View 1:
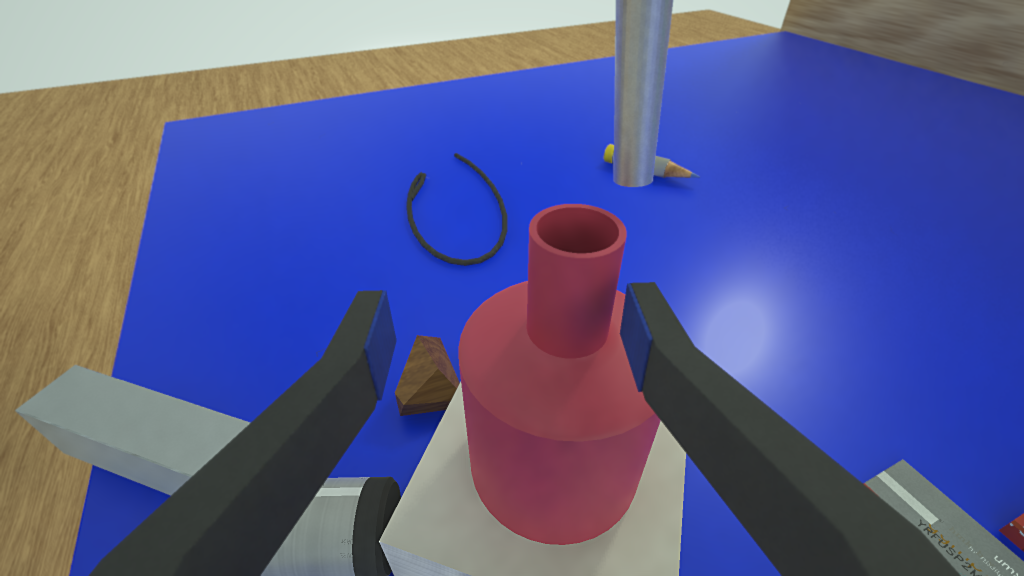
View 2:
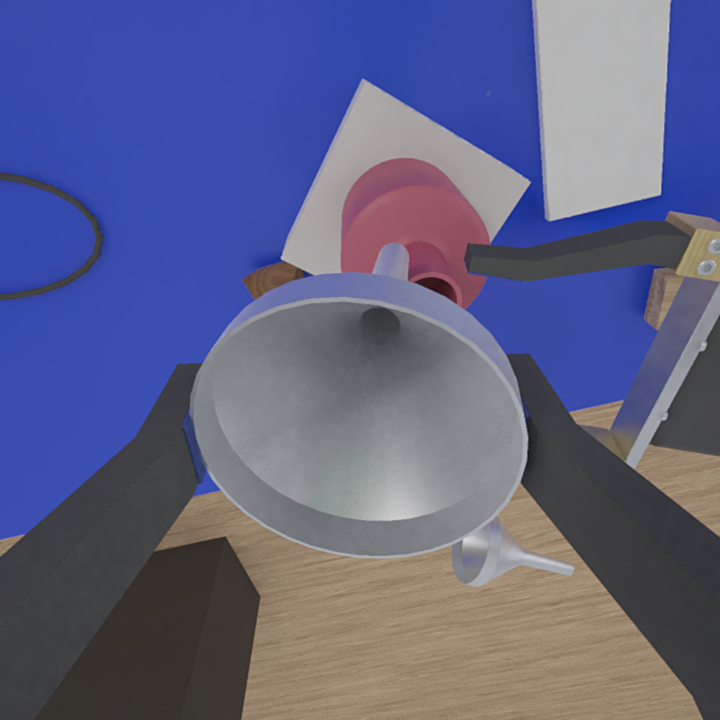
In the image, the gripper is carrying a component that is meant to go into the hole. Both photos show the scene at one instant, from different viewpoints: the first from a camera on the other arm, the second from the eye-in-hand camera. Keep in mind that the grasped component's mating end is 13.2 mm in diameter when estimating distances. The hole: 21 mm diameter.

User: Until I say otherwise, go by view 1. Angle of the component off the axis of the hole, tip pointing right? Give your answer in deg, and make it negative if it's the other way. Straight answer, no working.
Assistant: 6
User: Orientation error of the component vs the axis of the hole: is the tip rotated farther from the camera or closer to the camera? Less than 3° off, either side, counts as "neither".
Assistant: closer
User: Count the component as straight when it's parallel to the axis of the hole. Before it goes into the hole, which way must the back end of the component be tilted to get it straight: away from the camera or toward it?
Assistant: The back end must be tilted 7° toward the camera.
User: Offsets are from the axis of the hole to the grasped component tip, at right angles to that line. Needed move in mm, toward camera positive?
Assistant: 21 mm
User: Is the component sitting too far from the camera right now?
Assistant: Yes
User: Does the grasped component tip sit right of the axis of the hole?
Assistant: yes
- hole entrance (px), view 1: (577, 228)
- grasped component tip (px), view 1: (632, 180)
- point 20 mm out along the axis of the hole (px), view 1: (585, 155)
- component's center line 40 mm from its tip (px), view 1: (643, 14)
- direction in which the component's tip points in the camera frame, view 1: [0.07, 0.84, 0.53]
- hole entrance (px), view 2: (429, 303)
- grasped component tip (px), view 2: (393, 257)
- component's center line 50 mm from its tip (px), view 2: (378, 327)
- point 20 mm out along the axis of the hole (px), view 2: (437, 327)
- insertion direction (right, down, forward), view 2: [-0.02, -0.50, 0.86]
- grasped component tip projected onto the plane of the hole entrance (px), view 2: (392, 253)
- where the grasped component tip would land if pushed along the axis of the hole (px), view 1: (630, 194)
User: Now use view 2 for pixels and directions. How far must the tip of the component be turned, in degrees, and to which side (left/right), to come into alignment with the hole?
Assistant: 9 degrees, left
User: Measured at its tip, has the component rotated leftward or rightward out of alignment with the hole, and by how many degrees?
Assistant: Rightward, 9°
